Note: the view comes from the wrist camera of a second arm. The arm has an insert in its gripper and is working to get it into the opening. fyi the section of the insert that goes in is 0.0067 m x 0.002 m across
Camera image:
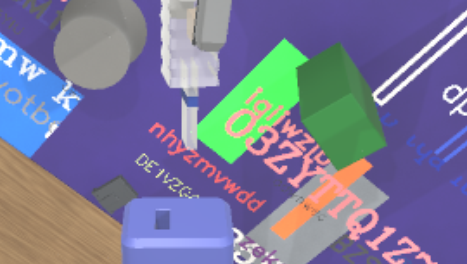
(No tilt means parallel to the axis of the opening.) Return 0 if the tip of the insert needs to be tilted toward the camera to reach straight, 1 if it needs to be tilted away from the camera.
1
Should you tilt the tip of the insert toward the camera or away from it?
away
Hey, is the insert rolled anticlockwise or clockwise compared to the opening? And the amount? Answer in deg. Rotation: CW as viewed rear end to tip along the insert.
anticlockwise, 9.5°
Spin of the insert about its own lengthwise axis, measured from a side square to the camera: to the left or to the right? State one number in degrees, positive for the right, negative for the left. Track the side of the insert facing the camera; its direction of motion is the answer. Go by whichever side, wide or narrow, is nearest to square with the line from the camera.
10.5
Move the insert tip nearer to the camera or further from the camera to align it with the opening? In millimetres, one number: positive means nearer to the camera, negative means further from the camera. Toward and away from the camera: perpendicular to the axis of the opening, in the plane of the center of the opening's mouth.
3
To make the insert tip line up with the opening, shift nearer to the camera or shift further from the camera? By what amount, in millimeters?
nearer, 3 mm
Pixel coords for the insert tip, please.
x=189, y=143
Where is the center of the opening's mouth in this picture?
x=162, y=219
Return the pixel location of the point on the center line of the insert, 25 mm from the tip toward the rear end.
x=189, y=19
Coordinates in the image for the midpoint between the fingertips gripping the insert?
x=191, y=31
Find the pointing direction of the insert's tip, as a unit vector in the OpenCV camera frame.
[0.00, 0.91, 0.42]
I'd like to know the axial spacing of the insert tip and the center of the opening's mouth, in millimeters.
16 mm
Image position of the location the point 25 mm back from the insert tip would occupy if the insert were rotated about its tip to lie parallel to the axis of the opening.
x=189, y=21
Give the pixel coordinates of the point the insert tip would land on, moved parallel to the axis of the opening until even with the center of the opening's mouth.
x=188, y=211
